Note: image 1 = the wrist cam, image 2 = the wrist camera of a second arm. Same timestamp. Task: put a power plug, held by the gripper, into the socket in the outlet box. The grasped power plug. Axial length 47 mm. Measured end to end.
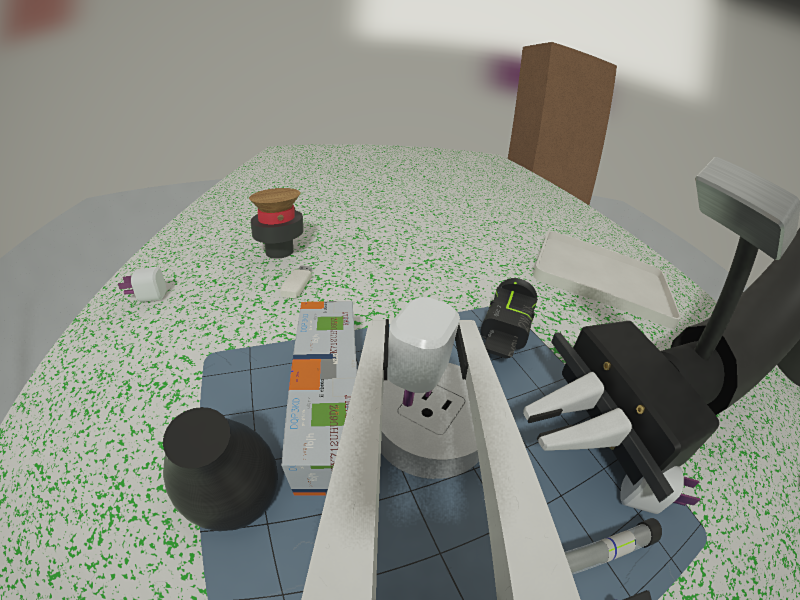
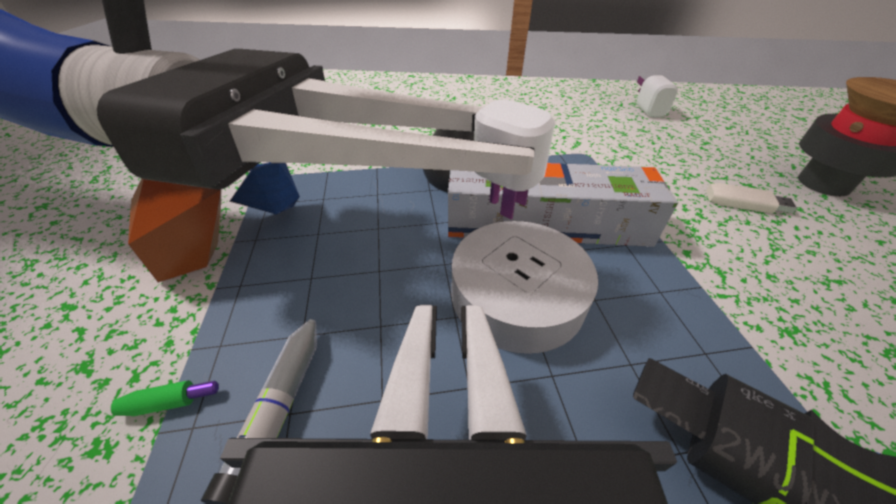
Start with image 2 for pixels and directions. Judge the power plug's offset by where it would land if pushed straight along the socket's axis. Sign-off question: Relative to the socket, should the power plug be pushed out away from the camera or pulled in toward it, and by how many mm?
In toward the camera, 13 mm

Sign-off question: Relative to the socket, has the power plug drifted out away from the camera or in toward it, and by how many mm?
Out away from the camera, 13 mm

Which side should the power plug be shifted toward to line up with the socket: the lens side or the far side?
the lens side

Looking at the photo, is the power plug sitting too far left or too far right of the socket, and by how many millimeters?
Too far left, 13 mm

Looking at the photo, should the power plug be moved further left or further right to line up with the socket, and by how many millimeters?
Further right, 13 mm

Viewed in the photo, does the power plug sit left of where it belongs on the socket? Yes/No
Yes

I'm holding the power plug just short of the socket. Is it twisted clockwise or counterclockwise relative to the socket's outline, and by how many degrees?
Counterclockwise, 7 degrees.

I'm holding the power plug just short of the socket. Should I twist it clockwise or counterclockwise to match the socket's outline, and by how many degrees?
Clockwise, 7 degrees.
